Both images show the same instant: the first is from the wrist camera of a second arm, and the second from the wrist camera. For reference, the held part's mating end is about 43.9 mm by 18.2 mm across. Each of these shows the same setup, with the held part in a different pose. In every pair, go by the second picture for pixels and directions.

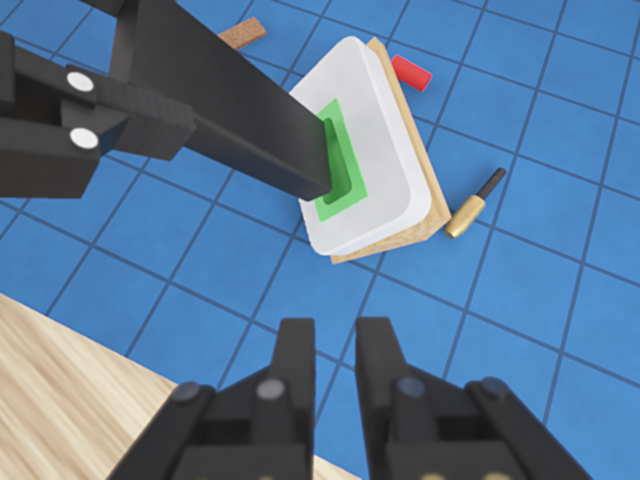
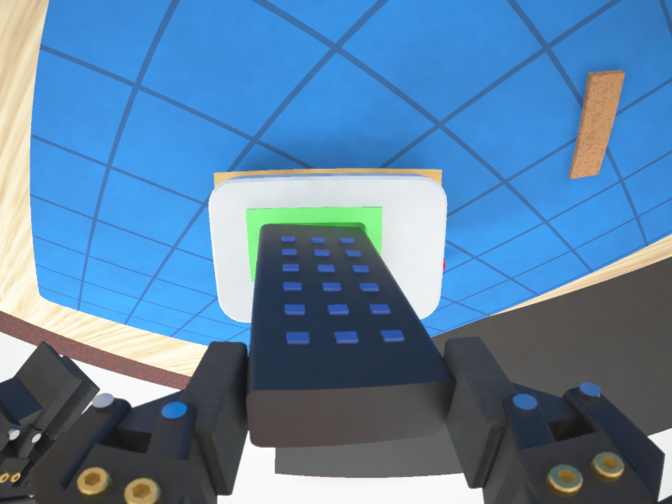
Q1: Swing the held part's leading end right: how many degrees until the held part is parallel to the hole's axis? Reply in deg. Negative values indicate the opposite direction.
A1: 9

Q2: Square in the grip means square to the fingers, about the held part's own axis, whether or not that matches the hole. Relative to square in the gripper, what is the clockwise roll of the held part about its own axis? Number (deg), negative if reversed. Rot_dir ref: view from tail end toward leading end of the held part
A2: 6

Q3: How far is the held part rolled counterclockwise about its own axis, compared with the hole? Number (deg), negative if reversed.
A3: -5

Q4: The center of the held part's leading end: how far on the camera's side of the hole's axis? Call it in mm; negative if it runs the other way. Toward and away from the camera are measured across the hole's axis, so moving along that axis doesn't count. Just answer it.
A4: 2

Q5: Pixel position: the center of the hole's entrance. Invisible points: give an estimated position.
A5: (314, 245)

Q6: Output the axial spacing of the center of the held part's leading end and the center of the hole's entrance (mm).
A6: 8 mm

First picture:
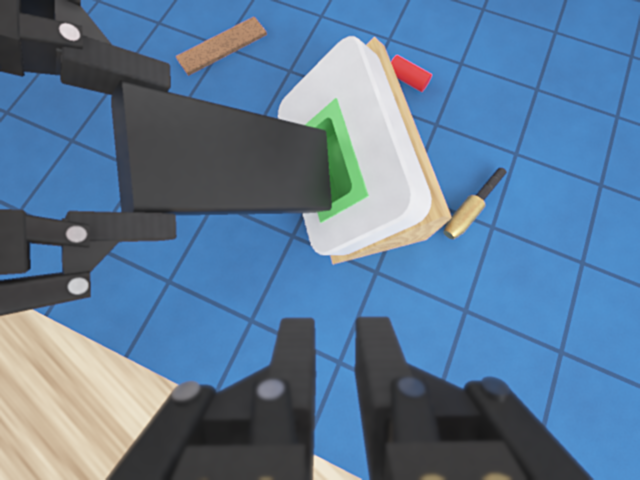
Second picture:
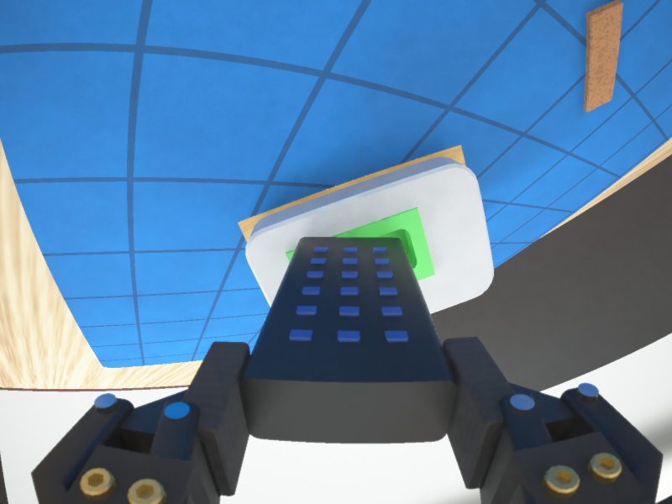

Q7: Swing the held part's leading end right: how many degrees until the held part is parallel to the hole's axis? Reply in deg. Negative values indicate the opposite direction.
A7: -4

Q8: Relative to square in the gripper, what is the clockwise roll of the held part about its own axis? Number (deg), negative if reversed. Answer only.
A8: 0

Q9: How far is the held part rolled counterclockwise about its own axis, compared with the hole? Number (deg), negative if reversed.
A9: -19

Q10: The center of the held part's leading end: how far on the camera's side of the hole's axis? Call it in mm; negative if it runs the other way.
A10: 6

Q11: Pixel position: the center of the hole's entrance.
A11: (363, 264)

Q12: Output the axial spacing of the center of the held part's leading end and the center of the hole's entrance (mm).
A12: 3 mm

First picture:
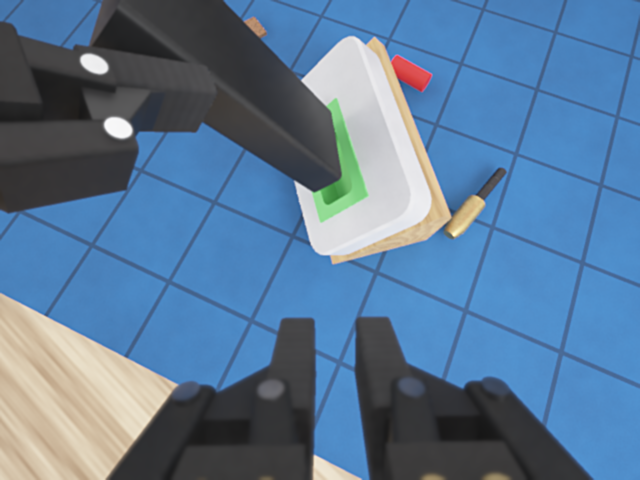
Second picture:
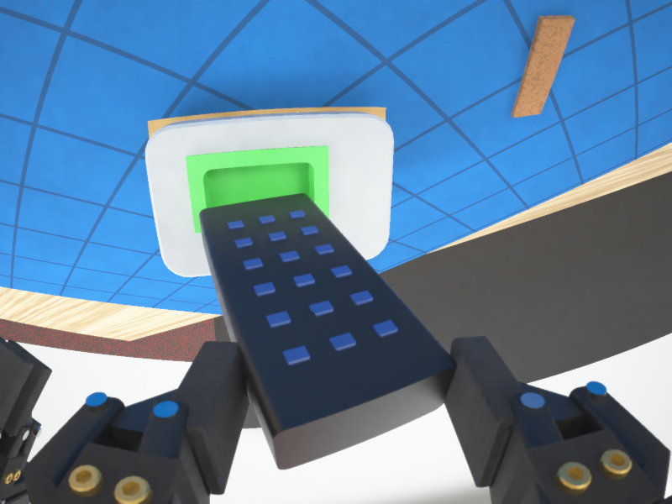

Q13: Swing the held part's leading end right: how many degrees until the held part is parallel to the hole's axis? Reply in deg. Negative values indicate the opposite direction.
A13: 12

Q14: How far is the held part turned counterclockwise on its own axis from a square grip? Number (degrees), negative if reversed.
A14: -4

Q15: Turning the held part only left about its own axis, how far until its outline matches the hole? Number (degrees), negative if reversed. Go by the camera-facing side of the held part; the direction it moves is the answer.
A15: 0

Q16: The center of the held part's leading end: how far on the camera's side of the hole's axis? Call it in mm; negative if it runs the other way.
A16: -9

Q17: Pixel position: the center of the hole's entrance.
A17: (259, 189)

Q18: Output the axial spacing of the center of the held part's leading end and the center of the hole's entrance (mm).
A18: 15 mm

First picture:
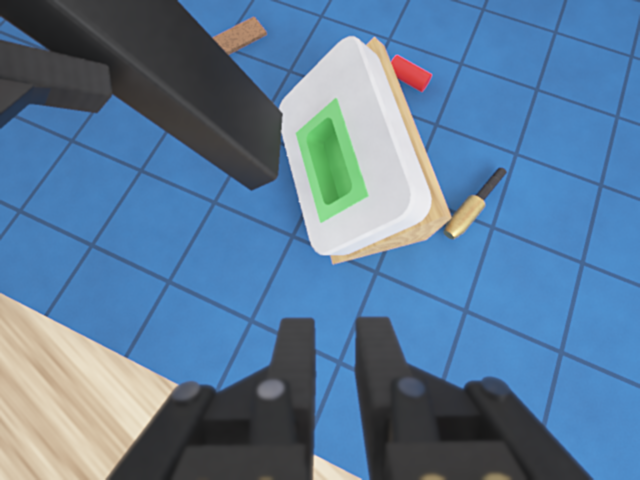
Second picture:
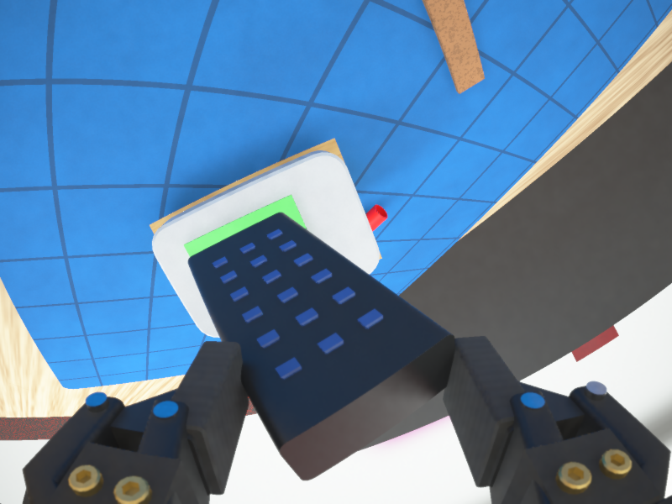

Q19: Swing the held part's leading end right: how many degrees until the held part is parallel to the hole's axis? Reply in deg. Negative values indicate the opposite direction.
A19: 22

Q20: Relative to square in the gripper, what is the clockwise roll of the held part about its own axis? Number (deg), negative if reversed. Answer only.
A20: -15

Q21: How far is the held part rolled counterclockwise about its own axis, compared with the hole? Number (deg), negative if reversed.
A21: -4

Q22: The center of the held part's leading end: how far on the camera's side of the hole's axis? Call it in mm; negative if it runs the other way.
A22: 10

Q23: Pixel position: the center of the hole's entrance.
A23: (250, 250)

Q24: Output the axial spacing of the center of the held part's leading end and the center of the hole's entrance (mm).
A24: 34 mm
